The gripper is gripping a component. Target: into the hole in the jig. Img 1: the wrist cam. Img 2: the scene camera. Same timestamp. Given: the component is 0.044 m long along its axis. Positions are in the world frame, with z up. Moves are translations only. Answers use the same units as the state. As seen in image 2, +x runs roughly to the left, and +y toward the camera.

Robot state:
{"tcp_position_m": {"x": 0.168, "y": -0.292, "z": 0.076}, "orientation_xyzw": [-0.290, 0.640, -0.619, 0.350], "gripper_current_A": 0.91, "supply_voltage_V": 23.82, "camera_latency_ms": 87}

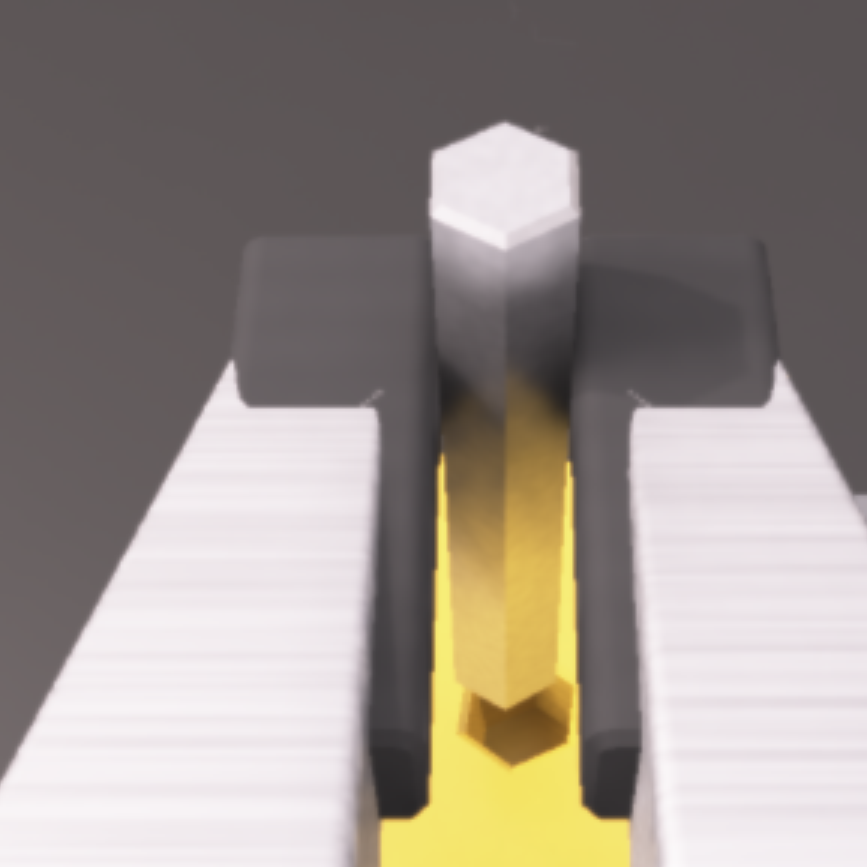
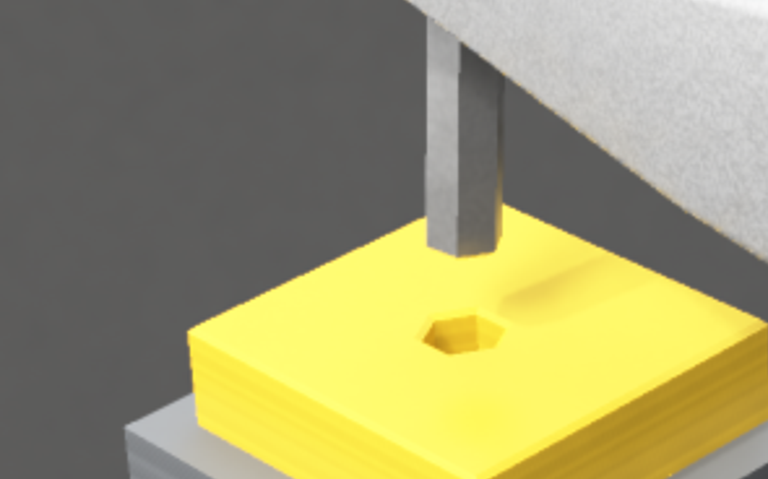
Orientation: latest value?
[-0.290, 0.640, -0.619, 0.350]
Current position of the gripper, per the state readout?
{"x": 0.168, "y": -0.292, "z": 0.076}
